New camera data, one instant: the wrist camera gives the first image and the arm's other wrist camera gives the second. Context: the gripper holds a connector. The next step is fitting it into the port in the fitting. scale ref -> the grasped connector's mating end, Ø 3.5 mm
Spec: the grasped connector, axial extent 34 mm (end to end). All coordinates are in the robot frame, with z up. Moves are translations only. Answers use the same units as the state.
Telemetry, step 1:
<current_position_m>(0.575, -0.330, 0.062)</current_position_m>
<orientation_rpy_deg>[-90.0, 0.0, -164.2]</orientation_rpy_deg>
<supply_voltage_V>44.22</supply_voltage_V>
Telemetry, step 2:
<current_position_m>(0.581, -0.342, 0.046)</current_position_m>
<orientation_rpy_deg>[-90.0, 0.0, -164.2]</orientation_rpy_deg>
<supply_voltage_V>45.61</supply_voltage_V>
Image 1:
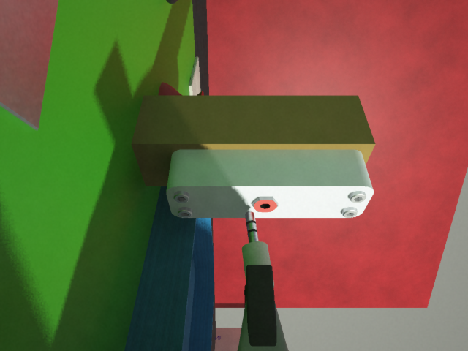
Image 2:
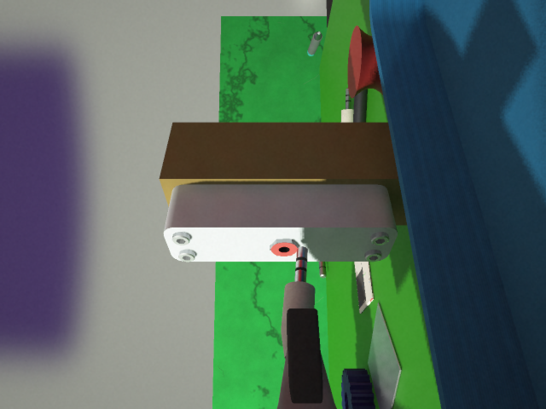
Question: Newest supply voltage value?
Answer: 45.61 V
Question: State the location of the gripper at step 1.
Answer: (0.575, -0.330, 0.062)
